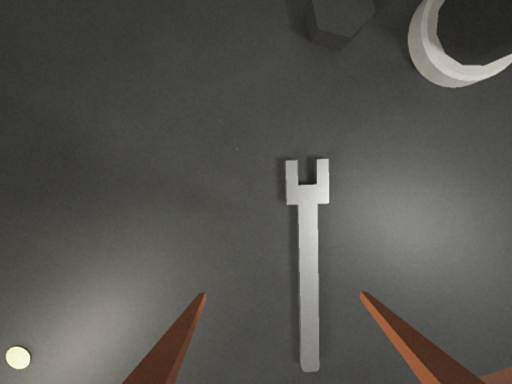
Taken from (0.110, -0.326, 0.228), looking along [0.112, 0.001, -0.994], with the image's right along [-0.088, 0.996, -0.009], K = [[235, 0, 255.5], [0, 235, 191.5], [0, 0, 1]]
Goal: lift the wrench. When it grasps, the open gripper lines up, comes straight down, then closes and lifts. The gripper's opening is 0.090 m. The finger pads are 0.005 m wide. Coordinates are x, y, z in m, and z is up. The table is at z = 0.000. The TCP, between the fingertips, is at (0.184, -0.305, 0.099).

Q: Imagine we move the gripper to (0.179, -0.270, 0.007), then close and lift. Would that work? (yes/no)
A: yes

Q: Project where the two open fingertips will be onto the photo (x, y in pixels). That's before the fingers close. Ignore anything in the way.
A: (262, 241) and (354, 240)
